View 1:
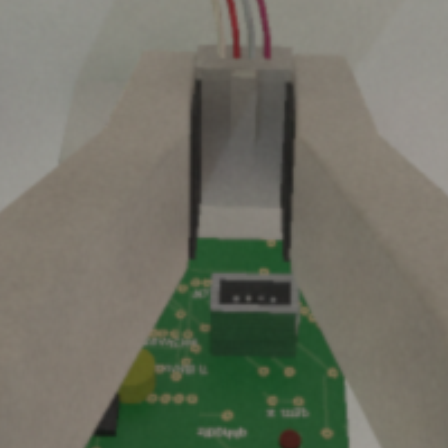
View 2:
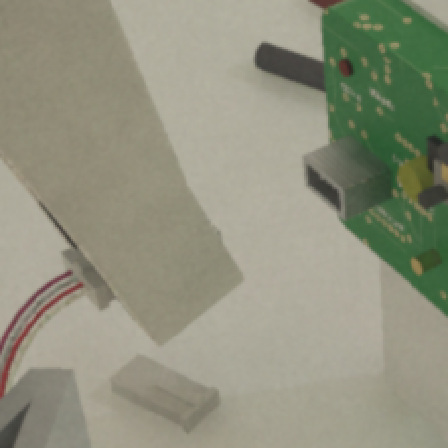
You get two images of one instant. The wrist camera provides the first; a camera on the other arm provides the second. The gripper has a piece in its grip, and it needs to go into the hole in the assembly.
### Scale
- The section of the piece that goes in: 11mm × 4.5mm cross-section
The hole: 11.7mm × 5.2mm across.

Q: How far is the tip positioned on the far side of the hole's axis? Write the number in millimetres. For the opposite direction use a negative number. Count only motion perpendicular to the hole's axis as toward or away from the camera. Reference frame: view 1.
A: -6.0
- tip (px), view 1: [240, 197]
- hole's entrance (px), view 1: [255, 292]
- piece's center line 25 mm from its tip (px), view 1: [244, 60]
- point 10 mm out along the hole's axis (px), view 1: [256, 249]
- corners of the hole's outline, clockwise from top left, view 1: [219, 279], [290, 280], [291, 305], [218, 304]
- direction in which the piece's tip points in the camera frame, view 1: [-0.03, 0.81, 0.59]
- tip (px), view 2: [207, 224]
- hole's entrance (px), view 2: [324, 187]
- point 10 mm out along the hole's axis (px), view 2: [281, 207]
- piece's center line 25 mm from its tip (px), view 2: [82, 279]
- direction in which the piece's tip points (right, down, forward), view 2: [0.78, -0.44, 0.43]
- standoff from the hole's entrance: 27.2 mm
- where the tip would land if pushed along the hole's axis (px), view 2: [330, 169]
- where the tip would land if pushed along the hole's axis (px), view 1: [237, 321]
